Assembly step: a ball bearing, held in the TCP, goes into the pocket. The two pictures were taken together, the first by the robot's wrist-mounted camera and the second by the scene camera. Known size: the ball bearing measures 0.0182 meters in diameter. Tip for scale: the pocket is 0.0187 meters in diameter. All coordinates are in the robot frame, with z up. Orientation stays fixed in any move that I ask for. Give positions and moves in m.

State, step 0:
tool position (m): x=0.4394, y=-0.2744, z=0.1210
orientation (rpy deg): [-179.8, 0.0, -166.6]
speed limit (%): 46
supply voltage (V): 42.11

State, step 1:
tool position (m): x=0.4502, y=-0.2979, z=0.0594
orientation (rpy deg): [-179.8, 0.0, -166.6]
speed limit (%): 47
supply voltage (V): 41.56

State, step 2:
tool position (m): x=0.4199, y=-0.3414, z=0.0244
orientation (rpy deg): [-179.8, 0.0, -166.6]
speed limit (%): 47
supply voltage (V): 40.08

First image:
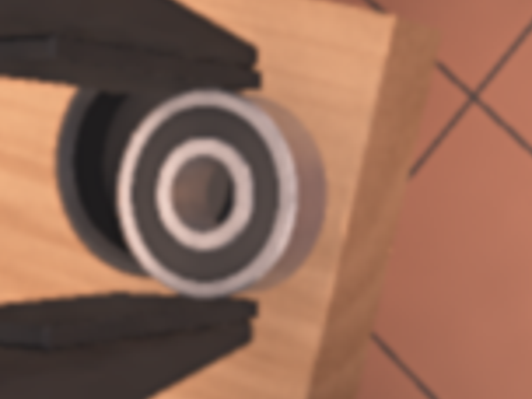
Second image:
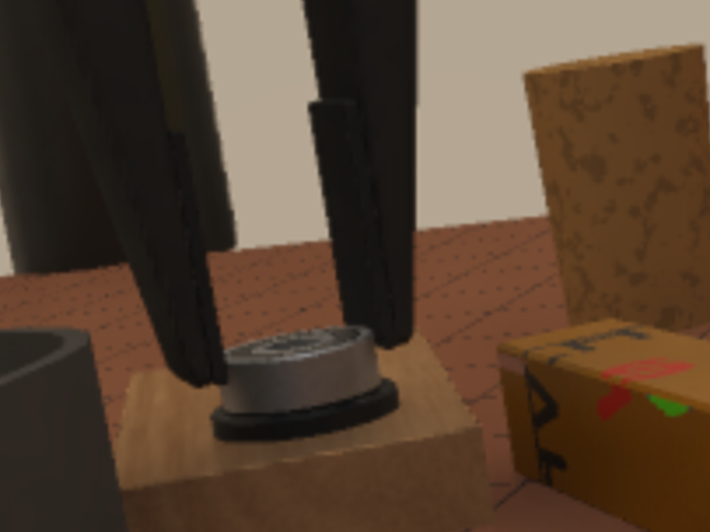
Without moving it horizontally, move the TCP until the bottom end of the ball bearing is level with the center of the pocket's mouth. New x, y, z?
x=0.4199, y=-0.3414, z=0.0217
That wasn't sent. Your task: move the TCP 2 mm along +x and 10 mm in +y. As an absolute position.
x=0.4219, y=-0.3314, z=0.0244
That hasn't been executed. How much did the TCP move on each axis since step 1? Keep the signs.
x=-0.0303, y=-0.0435, z=-0.0350
